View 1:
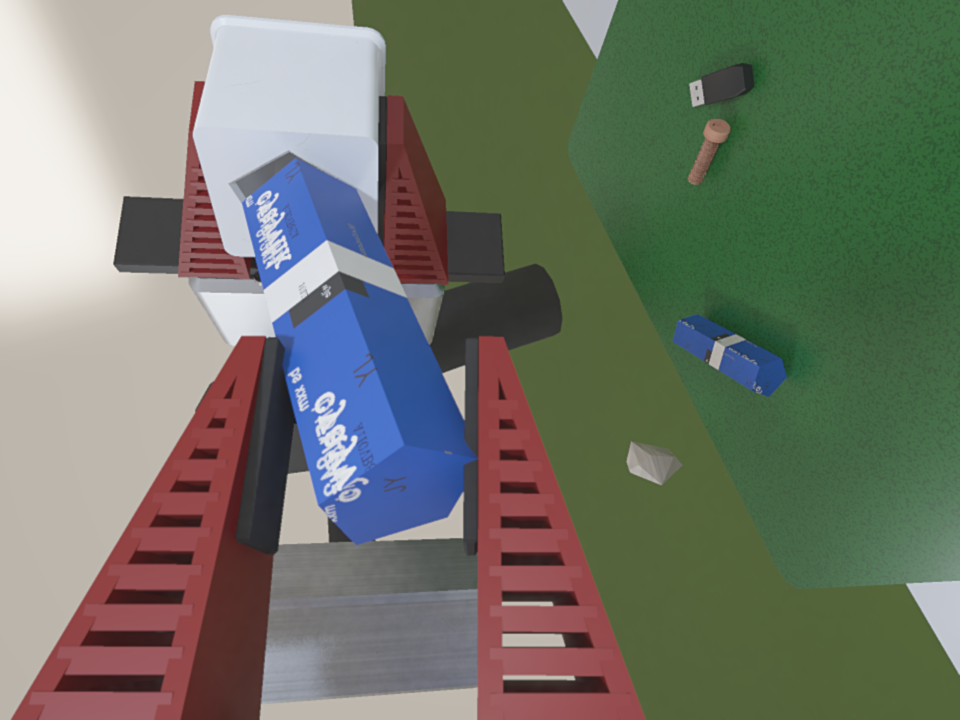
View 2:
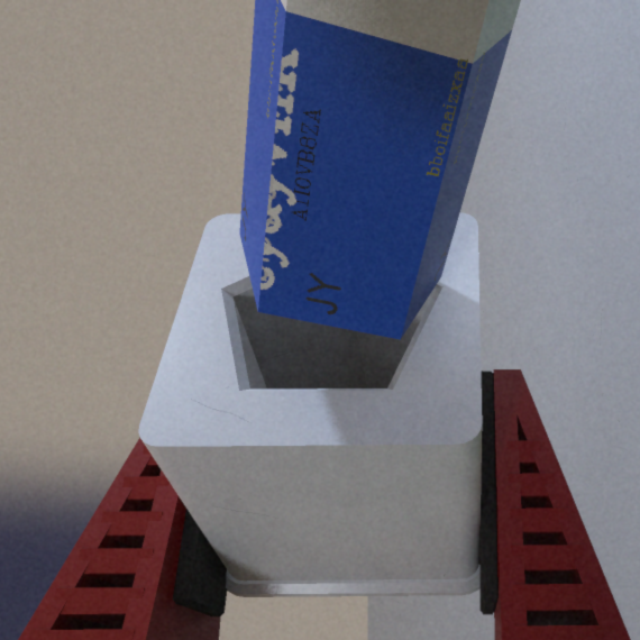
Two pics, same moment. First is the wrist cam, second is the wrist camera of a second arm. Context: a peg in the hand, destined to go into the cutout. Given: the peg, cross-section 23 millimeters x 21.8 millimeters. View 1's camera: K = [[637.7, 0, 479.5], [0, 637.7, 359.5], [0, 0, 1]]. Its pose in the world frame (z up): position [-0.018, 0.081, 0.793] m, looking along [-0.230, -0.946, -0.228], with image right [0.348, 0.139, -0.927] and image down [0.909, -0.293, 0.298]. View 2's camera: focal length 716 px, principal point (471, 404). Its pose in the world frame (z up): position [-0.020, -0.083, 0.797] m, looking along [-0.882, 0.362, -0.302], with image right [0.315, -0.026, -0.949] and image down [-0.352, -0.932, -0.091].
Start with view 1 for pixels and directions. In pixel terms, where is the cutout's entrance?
(295, 201)

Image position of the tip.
(302, 211)

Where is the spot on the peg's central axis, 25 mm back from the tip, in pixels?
(329, 286)

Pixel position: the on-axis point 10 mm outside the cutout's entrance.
(292, 236)

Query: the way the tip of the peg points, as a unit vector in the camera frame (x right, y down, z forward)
[-0.37, -0.70, 0.62]

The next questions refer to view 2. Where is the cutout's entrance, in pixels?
(328, 313)

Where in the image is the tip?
(340, 273)

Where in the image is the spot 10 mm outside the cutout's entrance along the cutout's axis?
(312, 245)

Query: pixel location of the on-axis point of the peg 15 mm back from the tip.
(363, 143)

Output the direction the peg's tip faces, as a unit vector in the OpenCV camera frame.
[-0.27, 0.72, 0.64]

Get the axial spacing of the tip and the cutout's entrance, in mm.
4.5

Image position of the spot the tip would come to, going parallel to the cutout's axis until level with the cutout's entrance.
(346, 302)

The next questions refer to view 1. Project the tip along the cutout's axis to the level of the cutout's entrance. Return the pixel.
(303, 195)

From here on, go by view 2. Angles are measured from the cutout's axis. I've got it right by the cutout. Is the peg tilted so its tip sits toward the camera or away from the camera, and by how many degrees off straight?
Tip toward the camera, 7°

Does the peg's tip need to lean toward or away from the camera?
It needs to lean away from the camera.

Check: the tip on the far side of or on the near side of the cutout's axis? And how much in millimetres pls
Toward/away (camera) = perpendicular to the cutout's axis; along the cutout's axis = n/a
1.3 mm to the far side

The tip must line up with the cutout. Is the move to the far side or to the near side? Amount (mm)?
1.3 mm to the near side

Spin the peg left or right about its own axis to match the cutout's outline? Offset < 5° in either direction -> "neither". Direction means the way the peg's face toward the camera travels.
neither

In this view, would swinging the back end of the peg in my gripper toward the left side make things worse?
No
